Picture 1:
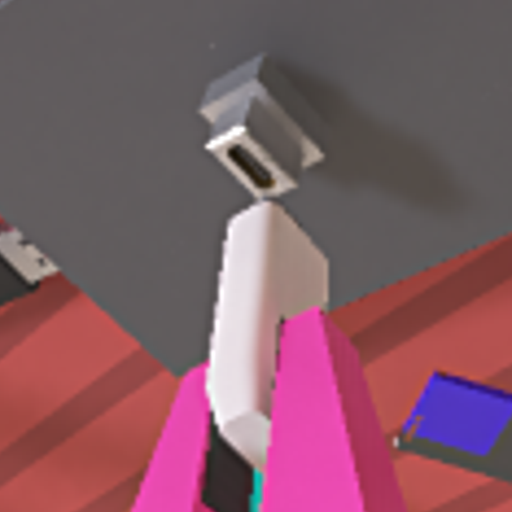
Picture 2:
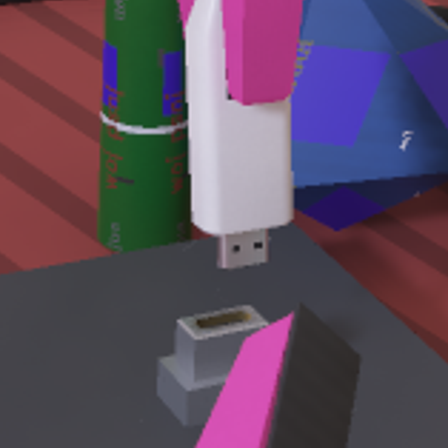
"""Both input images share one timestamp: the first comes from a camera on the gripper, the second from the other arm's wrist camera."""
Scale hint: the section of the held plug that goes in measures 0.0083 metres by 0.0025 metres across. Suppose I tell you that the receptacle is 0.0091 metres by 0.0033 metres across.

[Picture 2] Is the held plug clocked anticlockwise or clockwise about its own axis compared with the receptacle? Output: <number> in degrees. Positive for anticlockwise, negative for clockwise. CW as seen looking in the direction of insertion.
-2
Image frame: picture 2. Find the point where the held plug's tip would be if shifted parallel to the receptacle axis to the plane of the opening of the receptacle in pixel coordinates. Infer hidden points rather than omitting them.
[242, 304]
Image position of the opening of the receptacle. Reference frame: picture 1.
[251, 167]
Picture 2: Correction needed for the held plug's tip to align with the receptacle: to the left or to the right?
left
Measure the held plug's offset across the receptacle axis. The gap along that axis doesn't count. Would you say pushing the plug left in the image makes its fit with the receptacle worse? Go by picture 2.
No
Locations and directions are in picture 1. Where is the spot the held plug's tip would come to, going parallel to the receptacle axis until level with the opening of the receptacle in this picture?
[291, 181]
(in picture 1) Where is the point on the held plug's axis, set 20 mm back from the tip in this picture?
[273, 306]
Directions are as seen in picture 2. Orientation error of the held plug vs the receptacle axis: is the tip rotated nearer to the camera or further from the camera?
nearer
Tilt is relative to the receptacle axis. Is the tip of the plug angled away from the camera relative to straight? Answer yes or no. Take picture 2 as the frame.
no
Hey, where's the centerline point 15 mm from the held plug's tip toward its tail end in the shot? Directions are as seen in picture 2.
[241, 174]
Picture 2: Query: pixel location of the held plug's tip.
[244, 264]
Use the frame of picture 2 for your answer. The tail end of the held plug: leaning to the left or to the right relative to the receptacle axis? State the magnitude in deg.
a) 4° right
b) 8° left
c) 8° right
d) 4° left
d
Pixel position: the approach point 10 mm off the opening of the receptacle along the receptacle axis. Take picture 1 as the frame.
[237, 213]
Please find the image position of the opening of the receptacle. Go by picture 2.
[223, 320]
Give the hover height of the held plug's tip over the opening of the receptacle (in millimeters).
7.3
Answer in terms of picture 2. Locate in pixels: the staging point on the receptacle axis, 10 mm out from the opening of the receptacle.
[225, 264]
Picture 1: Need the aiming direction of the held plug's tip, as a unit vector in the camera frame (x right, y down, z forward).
[-0.02, -0.68, 0.73]
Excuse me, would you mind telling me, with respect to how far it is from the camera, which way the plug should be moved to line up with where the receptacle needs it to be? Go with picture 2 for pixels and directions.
Nearer the camera
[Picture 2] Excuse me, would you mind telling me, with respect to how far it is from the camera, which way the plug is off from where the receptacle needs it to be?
Too far from the camera
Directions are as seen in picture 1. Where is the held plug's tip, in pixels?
[282, 214]
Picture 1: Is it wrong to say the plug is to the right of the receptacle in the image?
No
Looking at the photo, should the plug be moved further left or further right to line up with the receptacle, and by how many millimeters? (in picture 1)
Further left, 5.9 mm
